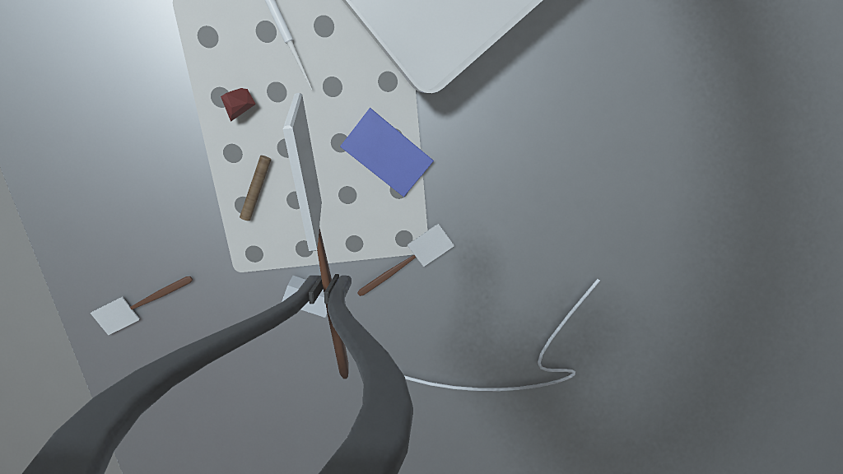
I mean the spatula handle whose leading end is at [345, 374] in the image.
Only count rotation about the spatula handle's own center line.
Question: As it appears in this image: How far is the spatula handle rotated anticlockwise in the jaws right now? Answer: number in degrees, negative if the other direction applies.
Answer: 8
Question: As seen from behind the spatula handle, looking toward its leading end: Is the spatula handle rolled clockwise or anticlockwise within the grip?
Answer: anticlockwise
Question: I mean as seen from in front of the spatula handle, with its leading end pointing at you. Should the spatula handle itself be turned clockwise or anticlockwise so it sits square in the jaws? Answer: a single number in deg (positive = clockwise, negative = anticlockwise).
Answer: -8
